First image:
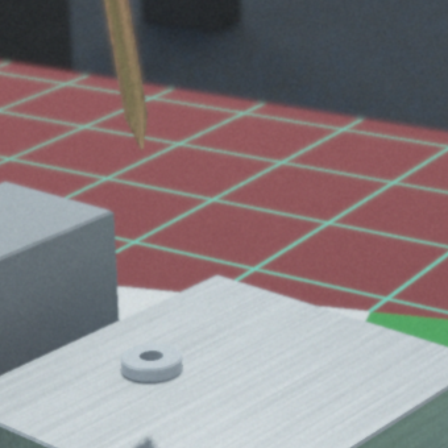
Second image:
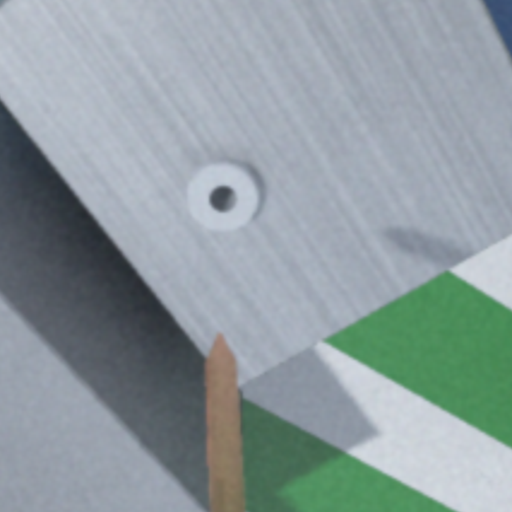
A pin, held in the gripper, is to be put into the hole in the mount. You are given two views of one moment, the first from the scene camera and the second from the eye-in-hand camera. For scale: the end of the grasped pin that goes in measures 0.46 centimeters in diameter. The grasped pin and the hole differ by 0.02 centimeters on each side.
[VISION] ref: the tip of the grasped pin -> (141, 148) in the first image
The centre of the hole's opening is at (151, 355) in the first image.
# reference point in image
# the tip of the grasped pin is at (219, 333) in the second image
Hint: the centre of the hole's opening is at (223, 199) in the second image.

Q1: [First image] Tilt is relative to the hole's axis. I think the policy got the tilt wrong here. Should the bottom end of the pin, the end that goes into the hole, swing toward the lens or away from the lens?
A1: toward
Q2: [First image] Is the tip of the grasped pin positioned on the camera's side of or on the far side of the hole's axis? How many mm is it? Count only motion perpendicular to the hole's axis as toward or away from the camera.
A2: 0.1 mm to the far side
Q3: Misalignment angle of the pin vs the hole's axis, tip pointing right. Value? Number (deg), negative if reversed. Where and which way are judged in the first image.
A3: 7
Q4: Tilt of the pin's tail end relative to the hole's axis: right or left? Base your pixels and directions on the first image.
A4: Left
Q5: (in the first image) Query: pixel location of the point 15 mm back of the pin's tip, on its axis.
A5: (129, 76)
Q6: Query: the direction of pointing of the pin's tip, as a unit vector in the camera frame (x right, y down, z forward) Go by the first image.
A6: [0.14, 0.89, 0.43]
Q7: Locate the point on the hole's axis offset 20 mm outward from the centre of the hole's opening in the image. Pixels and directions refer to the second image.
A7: (222, 253)
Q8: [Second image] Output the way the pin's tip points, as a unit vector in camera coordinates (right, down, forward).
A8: [-0.04, -0.76, 0.64]
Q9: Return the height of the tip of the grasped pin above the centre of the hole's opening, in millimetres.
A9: 45.0
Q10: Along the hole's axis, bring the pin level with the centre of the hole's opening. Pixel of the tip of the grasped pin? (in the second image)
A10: (222, 199)
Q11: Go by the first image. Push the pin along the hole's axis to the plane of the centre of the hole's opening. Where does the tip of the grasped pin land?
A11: (151, 355)
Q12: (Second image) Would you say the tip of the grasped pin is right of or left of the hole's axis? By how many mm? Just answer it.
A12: 0.2 mm left
